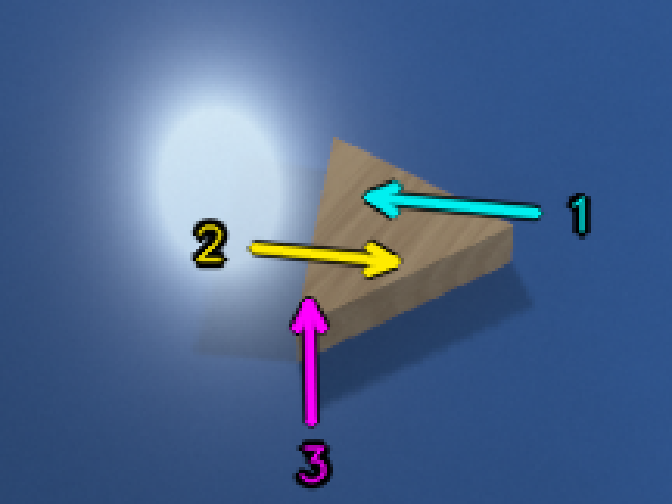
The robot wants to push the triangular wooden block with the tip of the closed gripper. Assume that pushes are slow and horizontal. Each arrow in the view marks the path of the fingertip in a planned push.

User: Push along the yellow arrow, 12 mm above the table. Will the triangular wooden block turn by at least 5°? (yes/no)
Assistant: yes
